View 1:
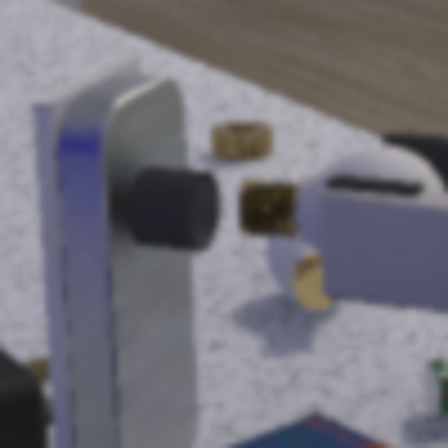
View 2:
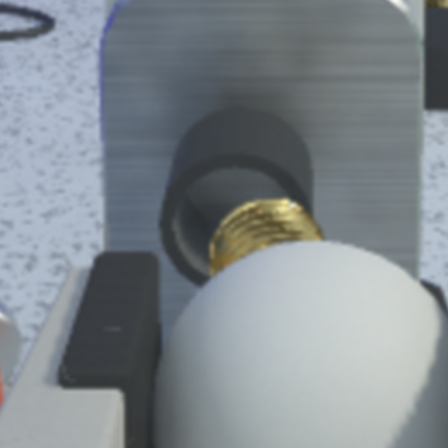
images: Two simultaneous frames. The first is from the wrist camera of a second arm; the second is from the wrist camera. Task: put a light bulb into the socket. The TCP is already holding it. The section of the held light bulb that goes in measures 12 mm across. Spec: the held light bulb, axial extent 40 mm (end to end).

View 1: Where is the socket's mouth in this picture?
[204, 211]
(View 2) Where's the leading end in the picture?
[266, 251]
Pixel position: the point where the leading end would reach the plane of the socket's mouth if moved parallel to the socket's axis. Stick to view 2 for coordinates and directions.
[268, 220]
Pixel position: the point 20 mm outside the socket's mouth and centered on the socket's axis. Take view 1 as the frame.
[299, 222]
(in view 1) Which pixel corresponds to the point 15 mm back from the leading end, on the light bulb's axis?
[318, 210]
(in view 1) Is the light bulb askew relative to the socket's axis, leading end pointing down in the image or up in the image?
down
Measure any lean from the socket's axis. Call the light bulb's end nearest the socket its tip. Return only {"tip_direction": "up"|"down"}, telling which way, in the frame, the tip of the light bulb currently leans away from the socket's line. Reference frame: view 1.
{"tip_direction": "down"}
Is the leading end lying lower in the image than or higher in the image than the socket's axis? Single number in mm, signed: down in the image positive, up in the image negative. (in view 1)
-1.7
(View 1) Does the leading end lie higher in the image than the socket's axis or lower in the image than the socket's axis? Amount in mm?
higher, 1.7 mm
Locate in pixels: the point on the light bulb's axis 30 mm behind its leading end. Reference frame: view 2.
[319, 427]
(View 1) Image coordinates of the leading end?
[243, 207]
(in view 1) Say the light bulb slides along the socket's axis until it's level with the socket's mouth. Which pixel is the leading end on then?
[211, 204]
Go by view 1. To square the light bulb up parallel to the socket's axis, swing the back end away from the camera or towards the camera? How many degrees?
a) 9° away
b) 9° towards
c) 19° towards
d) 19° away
b
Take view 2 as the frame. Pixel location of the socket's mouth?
[236, 225]
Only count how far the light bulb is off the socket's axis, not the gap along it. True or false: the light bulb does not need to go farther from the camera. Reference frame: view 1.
True
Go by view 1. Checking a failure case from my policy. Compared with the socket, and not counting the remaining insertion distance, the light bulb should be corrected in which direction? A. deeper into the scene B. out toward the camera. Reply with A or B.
B
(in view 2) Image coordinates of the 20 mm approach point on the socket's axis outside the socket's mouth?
[224, 325]
